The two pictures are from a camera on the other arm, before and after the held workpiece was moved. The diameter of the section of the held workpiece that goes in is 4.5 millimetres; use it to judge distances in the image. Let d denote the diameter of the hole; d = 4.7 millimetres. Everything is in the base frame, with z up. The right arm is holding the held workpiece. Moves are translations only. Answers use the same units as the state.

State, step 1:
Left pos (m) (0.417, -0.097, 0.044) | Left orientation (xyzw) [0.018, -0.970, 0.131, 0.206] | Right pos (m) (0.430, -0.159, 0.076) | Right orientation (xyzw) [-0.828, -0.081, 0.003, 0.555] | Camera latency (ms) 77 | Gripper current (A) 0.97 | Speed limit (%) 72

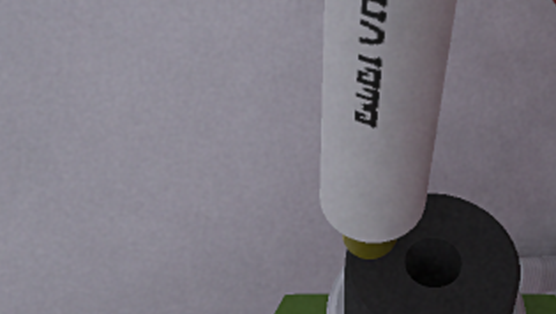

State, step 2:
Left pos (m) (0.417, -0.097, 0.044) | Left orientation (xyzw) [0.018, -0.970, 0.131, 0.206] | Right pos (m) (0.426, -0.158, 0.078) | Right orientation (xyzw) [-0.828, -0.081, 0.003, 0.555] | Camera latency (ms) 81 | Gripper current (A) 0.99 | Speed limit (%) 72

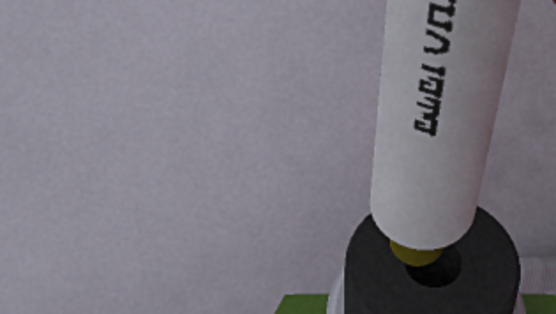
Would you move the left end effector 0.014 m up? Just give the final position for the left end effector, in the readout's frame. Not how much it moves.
(0.417, -0.097, 0.058)
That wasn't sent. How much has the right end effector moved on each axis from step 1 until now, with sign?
(-0.004, 0.001, 0.002)
